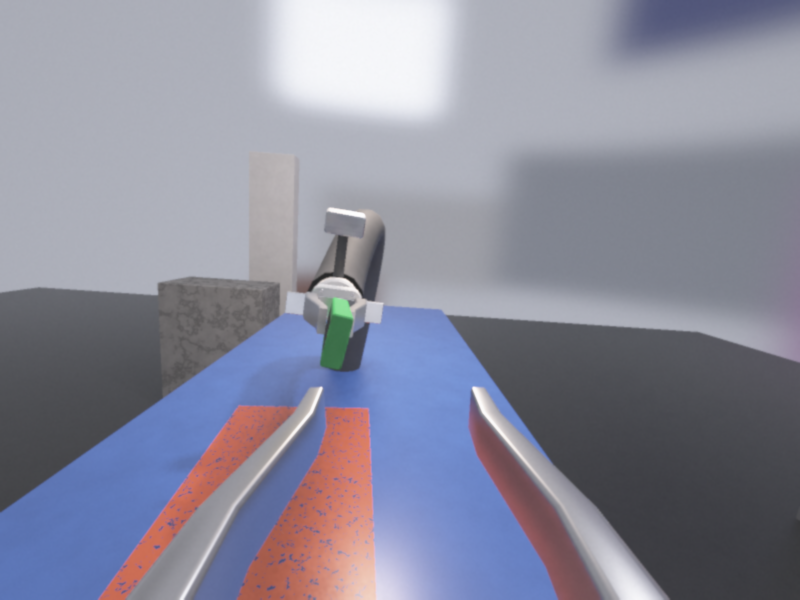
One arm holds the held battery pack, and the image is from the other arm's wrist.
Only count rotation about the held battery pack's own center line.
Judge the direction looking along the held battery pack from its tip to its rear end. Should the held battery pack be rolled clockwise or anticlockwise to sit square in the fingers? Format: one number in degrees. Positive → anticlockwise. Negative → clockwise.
7
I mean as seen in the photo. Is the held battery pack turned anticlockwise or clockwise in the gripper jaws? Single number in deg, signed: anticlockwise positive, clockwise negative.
-7
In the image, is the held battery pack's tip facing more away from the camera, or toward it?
Toward
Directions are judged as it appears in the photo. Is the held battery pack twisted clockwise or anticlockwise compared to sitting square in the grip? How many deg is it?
Clockwise, 7°
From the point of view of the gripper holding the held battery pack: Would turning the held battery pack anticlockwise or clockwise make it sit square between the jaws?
Clockwise
